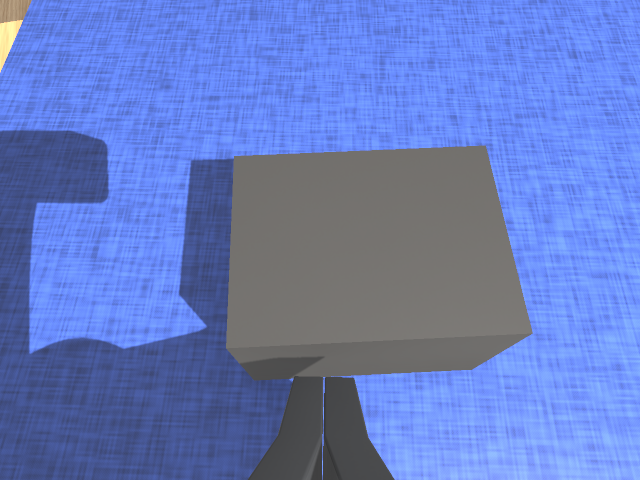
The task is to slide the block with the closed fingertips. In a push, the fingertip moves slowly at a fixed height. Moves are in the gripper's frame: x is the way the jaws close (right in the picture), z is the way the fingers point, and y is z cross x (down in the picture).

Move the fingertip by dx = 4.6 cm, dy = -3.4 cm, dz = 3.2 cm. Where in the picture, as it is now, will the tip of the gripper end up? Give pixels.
[472, 259]

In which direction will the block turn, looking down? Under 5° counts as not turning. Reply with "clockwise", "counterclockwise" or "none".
counterclockwise

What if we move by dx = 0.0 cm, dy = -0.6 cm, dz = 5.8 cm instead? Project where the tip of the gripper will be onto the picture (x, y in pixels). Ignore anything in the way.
[325, 300]

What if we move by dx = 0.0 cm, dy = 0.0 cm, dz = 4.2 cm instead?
[324, 334]

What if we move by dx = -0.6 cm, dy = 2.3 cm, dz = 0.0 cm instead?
[300, 479]

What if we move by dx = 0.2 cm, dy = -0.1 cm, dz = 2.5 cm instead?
[330, 359]

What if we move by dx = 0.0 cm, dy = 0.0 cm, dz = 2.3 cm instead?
[324, 364]
